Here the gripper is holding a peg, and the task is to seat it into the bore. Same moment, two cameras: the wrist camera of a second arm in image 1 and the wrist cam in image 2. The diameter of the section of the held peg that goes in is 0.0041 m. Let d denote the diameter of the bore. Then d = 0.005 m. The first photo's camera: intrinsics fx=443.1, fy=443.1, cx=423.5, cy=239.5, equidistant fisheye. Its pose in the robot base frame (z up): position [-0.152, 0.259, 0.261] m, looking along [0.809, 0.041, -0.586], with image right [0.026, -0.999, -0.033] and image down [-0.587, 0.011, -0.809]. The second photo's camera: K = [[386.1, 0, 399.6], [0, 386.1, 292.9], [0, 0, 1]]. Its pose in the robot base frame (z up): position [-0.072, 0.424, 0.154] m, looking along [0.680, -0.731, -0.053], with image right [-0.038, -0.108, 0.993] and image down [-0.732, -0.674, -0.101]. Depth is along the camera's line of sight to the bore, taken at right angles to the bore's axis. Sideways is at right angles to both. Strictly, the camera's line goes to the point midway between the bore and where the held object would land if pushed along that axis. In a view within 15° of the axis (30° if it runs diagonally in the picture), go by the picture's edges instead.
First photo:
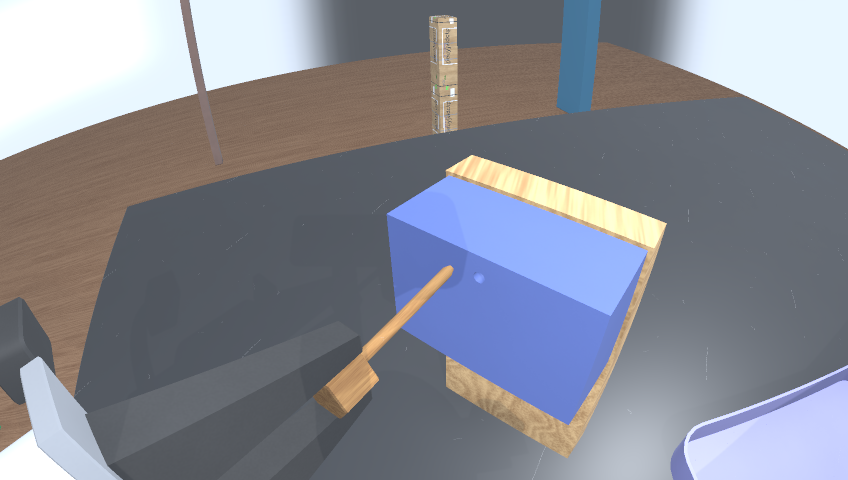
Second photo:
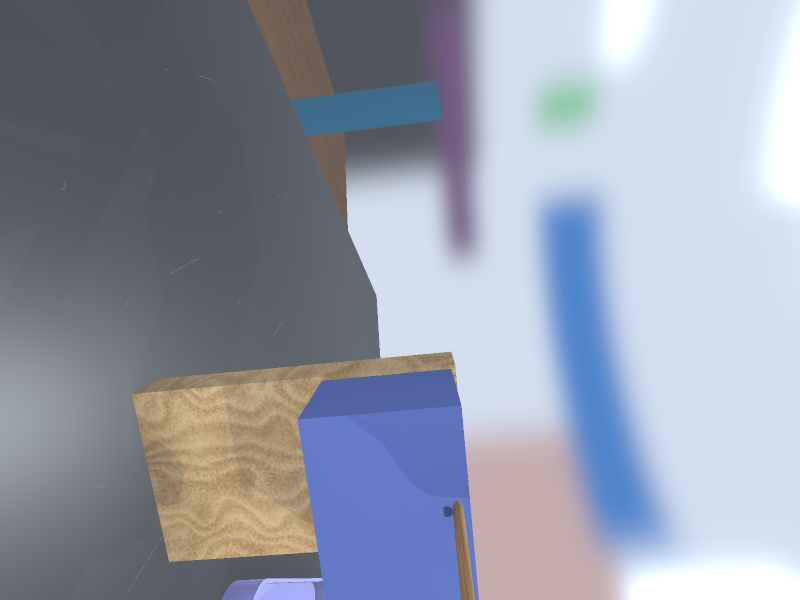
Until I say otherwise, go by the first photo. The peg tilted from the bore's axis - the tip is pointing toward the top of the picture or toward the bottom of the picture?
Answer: up
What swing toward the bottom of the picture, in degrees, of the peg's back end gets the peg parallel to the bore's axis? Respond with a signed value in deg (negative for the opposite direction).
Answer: -5
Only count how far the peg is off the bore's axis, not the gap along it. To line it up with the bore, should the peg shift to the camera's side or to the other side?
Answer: the camera's side
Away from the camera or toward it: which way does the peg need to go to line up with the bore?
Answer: toward
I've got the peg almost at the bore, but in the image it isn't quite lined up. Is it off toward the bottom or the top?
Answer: top
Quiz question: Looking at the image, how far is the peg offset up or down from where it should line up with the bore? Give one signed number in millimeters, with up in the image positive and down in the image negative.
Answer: +9.3 mm
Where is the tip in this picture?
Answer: (450, 268)
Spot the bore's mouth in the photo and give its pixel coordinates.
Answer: (479, 277)
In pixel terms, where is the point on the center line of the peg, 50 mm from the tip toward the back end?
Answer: (357, 362)
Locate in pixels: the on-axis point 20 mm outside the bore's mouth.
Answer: (445, 308)
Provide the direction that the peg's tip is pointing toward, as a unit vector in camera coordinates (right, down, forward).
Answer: [0.58, -0.52, 0.63]
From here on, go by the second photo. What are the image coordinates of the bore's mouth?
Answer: (447, 511)
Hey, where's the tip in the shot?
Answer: (457, 503)
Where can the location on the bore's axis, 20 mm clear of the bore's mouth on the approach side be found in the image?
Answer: (451, 551)
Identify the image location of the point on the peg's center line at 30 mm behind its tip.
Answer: (465, 575)
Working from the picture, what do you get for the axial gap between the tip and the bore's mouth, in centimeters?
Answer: 0.62 cm
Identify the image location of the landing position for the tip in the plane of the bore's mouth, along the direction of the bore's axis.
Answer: (455, 492)
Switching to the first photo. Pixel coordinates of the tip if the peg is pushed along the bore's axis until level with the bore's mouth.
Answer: (460, 259)
